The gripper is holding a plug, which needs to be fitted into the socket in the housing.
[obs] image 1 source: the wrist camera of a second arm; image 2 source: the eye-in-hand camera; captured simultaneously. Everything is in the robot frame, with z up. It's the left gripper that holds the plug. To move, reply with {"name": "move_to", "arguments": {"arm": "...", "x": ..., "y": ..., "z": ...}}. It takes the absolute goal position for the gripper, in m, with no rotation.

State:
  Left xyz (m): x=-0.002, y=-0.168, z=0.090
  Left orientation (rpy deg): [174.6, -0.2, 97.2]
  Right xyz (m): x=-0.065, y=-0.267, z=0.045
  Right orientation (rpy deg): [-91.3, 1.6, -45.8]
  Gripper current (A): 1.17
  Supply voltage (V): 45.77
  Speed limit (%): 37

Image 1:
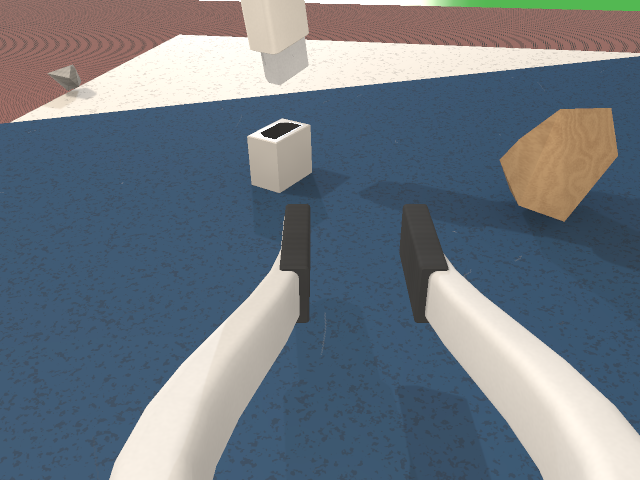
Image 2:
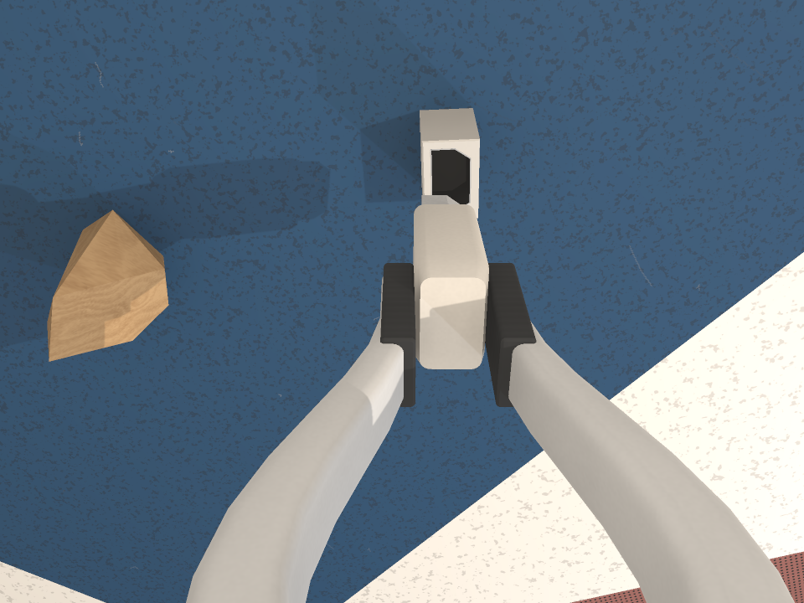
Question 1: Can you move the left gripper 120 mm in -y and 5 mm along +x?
{"name": "move_to", "arguments": {"arm": "left", "x": 0.003, "y": -0.288, "z": 0.090}}
